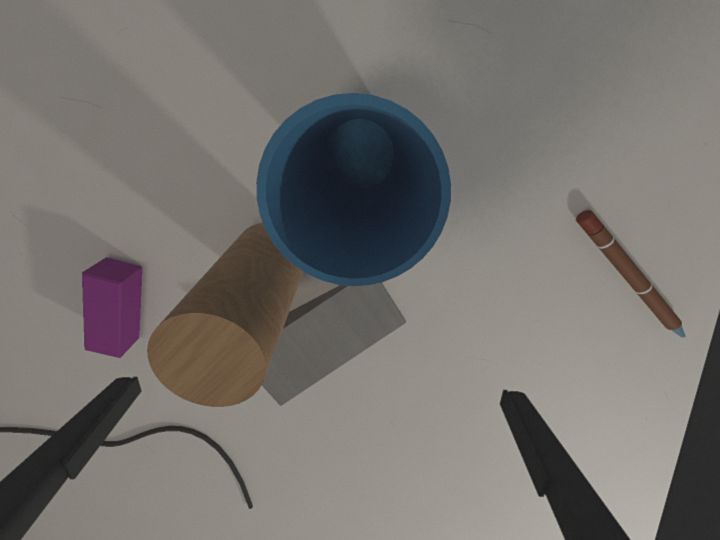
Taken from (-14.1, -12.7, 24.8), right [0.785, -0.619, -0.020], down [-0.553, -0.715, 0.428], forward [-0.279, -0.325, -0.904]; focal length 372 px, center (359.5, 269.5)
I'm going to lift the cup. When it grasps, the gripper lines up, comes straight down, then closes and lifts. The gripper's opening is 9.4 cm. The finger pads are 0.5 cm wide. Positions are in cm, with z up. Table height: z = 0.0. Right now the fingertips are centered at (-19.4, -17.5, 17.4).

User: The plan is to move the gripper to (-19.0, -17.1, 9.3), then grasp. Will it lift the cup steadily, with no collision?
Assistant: No.

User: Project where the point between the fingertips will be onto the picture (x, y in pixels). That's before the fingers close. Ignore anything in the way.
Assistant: (342, 252)

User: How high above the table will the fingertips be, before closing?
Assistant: 9.3 cm
